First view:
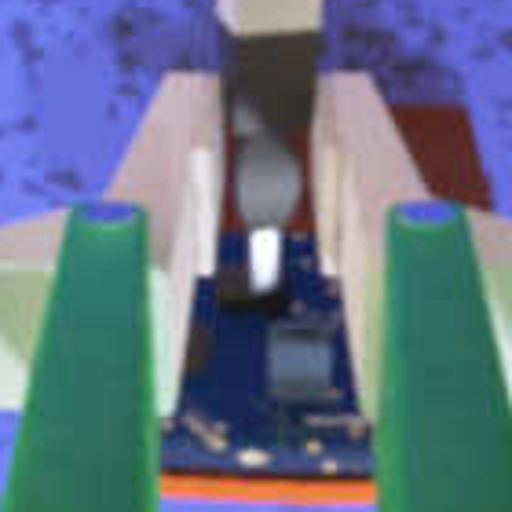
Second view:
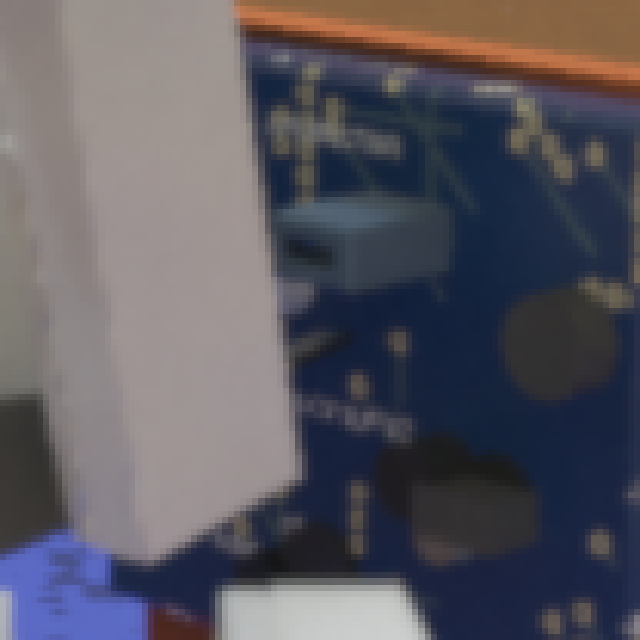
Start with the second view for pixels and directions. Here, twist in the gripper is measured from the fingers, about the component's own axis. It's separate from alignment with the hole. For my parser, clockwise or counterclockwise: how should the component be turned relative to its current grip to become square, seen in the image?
clockwise

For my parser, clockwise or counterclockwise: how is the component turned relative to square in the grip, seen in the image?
counterclockwise

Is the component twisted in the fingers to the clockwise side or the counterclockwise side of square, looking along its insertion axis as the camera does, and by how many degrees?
the counterclockwise side, 16 degrees

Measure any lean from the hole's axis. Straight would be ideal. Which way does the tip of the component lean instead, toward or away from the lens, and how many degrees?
Toward the lens, 2°

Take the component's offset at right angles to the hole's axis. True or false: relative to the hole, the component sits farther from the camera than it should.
False

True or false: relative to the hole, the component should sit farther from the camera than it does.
True

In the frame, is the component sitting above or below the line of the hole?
Below

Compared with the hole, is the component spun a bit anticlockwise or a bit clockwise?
anticlockwise

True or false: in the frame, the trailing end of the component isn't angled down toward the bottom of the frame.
False

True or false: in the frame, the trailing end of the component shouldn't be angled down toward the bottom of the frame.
True
